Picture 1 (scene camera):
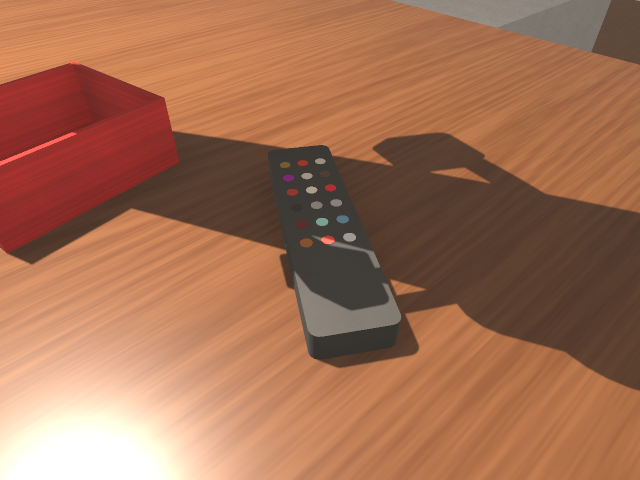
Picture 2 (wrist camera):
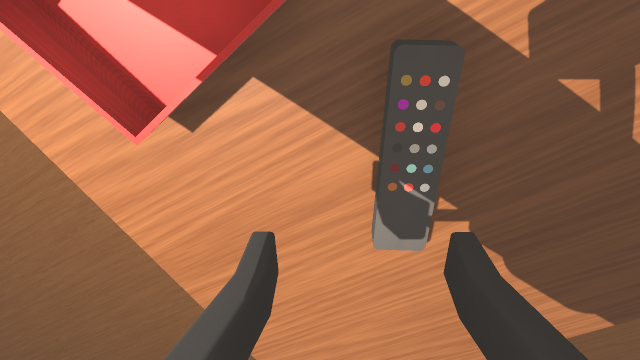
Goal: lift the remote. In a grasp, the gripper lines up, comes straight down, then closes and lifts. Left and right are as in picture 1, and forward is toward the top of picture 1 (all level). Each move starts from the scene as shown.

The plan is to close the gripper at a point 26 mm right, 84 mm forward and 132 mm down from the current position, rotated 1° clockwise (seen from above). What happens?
The fingers miss it, and close on air.

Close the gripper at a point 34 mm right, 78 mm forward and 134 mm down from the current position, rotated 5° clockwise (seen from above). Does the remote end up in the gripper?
No

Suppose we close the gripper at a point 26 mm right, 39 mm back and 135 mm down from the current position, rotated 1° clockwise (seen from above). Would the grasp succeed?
No.
